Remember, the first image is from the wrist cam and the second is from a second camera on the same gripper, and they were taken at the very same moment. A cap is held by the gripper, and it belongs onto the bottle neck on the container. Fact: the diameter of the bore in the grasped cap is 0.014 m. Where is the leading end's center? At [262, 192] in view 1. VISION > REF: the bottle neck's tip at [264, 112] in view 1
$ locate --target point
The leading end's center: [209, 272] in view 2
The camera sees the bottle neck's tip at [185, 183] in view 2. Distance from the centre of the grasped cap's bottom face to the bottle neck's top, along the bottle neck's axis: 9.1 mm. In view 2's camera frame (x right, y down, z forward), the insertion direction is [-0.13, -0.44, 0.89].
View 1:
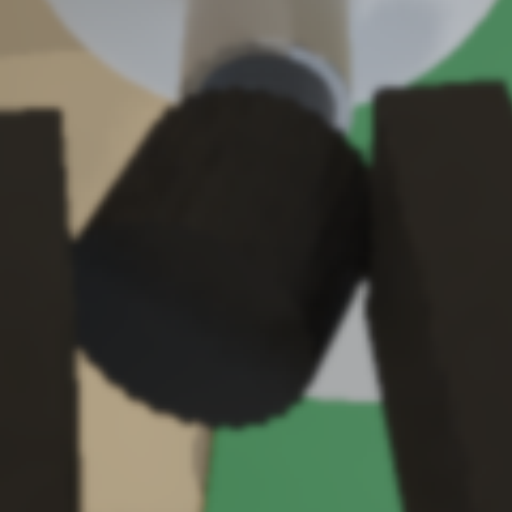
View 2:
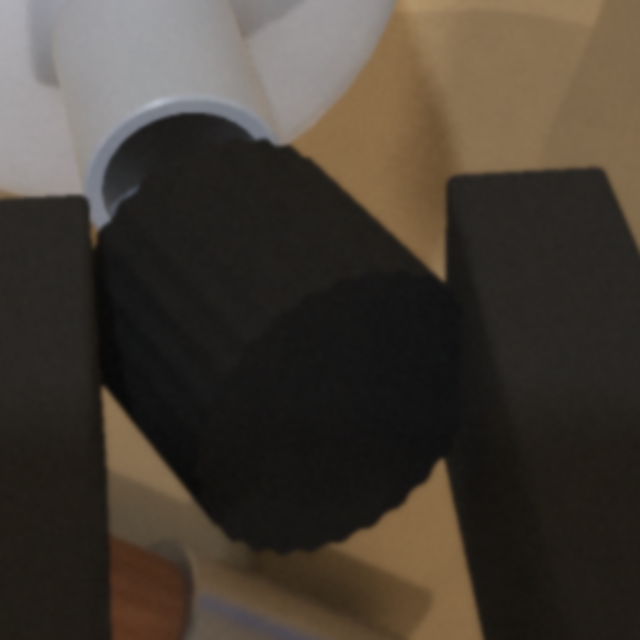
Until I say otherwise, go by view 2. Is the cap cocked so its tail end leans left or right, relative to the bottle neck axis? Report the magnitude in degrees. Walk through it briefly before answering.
Leading end at [209, 272]
10 mm back along its center line: [298, 368]
If it were straight, that would be at [241, 384]
The difference has a component of 59.4 px right
At about 18.22 px/mm, that's 59.4 / 18.22 = 3.3 mm
Its tail end leans asin(3.3 / 10) = 19° that way, so its leading end points left
Answer: 19° right

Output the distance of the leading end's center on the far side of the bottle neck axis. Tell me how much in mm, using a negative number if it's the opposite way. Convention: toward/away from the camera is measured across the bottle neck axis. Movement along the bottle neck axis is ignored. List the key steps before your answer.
View 2: leading end at [209, 272], bottle neck at [185, 183]
View 1: leading end at [262, 192], bottle neck at [264, 112]
Let g be the gap along the axis, d the offset away from view 2's camera, and s the offset to the right in view 2
s ≈ 0.0 mm
In view 2 it looks 5.4 mm out along the axis: 0.59 g + 0.8 d = 5.4
In view 1 it looks 5.5 mm out along the axis: 0.6 g - 0.78 d + 0.17 s = 5.5
Solving: g = 9.2 mm, d = 0.0 mm
Answer: 0.0

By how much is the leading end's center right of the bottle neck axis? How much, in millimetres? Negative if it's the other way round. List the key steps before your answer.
Leading end at [209, 272], bottle neck at [185, 183]
Gap along the axis ≈ 9.1 mm
Pushed straight on, it lands at [184, 182]
Its miss has a component of 0.7 px left
Scale that way ≈ 16.08 px/mm
Offset = 0.7 / 16.08 = 0.0 mm
Answer: 0.0
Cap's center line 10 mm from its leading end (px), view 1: [208, 284]
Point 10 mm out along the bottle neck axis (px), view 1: [261, 199]
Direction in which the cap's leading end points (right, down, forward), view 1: [0.42, -0.45, 0.78]
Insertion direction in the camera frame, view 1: [0.10, -0.47, 0.88]
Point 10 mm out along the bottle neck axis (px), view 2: [213, 282]
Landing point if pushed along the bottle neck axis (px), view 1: [265, 112]
